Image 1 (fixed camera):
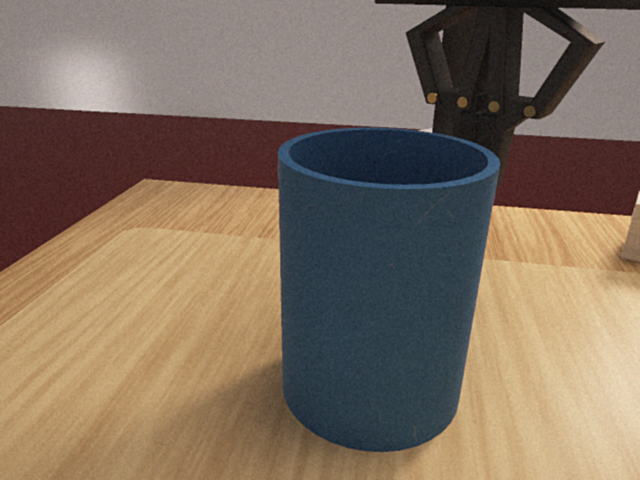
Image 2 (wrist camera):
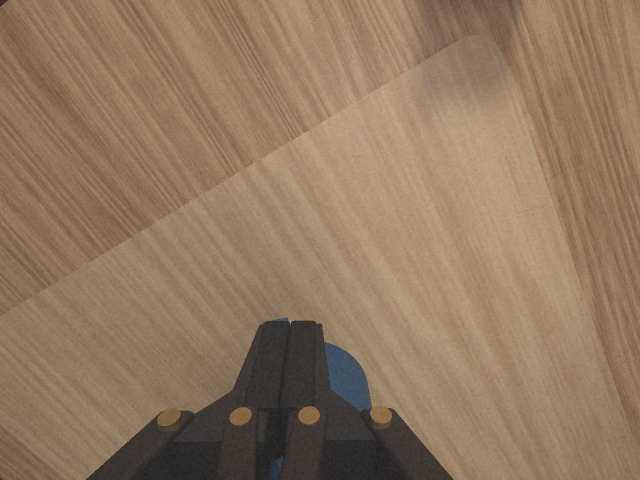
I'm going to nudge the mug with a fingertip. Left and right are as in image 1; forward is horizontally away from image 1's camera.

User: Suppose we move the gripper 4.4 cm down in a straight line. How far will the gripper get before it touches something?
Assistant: All the way
